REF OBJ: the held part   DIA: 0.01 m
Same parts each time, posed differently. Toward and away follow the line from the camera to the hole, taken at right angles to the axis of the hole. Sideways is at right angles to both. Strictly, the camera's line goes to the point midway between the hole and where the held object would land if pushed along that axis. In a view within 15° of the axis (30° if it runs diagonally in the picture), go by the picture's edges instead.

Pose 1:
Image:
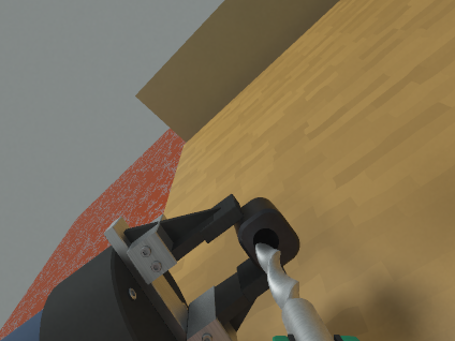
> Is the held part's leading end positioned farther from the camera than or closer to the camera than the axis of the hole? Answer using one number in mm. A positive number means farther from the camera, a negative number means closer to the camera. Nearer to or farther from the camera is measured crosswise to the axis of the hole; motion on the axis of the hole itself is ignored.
3.2
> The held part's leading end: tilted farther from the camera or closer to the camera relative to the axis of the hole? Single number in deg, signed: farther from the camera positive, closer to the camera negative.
0
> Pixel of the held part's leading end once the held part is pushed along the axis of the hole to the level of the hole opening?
(266, 249)
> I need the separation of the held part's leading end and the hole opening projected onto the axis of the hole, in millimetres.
0.1 mm

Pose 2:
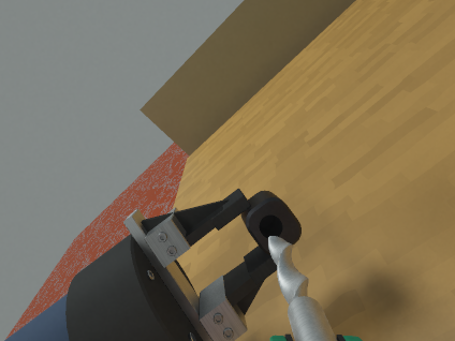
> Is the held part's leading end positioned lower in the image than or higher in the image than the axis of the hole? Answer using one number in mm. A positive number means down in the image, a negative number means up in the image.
2.3
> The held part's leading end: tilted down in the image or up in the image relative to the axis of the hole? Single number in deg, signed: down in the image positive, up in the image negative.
-6
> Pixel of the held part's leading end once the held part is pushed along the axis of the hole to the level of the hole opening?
(271, 231)
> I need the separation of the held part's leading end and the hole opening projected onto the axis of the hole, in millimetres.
16.1 mm

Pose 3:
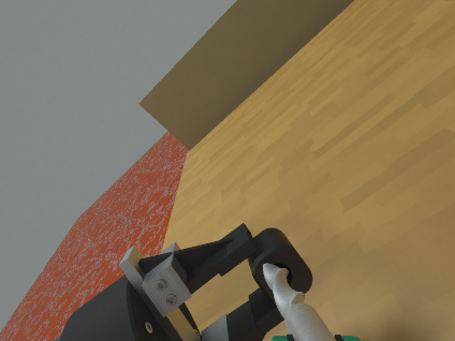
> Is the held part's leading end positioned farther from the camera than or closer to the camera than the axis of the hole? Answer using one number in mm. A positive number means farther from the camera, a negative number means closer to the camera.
-5.4
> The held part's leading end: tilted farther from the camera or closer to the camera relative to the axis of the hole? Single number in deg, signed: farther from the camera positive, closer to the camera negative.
9
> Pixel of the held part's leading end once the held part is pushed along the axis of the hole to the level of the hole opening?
(271, 265)
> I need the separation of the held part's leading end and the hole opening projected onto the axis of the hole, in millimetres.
4.8 mm
